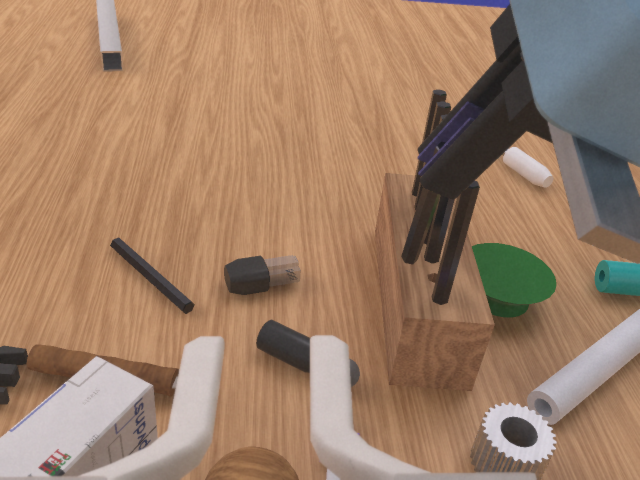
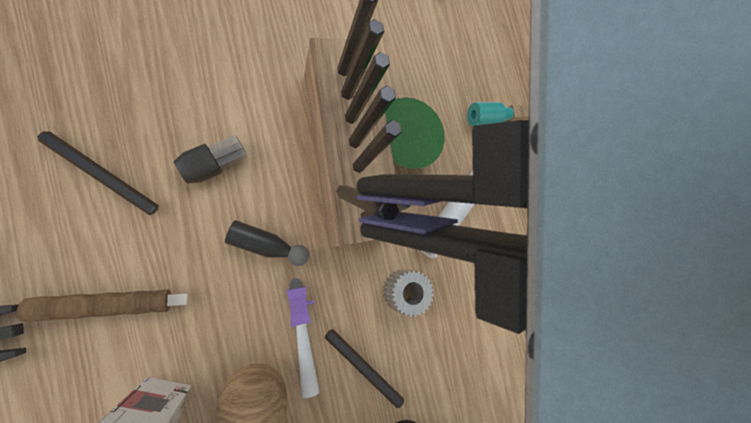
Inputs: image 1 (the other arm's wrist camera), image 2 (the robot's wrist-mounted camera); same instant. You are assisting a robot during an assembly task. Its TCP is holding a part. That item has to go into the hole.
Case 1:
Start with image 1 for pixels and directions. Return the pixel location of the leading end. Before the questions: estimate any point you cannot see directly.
[409, 258]
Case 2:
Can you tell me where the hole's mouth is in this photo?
[435, 278]
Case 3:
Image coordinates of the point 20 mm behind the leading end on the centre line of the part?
[420, 225]
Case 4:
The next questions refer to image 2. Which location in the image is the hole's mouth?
[362, 191]
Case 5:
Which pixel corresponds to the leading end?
[342, 191]
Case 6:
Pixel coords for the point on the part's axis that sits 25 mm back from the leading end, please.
[357, 197]
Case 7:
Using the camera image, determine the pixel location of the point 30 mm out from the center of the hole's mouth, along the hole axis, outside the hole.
[381, 177]
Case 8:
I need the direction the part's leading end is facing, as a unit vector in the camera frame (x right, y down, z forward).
[-0.32, -0.15, 0.93]
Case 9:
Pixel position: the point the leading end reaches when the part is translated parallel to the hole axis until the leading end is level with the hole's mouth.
[339, 194]
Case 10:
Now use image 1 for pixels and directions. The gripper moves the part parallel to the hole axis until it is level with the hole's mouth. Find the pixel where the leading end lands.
[405, 276]
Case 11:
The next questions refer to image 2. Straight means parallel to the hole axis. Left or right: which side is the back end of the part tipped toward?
Right
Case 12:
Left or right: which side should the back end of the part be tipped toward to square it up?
Left
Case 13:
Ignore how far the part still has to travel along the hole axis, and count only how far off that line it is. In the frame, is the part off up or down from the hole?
down
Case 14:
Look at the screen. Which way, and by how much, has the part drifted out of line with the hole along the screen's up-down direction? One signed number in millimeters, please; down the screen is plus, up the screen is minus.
+2 mm
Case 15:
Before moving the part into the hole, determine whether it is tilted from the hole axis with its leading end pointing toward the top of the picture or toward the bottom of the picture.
up
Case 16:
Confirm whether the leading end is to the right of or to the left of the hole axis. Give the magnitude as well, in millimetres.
12 mm left
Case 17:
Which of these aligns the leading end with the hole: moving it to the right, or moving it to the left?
right
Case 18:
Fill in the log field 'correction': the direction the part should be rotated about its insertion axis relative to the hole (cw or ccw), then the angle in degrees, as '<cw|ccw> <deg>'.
cw 23
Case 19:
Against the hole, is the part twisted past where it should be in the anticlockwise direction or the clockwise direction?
anticlockwise
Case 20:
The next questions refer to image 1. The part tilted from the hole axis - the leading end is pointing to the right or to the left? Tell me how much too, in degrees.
4° left
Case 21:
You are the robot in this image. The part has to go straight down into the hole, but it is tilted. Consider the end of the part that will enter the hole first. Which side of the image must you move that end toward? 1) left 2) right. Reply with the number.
2
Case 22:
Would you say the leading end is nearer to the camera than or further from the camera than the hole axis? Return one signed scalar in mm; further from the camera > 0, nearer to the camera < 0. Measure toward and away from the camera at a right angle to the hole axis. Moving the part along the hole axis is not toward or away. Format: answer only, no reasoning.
-3
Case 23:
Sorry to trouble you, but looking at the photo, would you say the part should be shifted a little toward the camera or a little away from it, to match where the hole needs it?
away
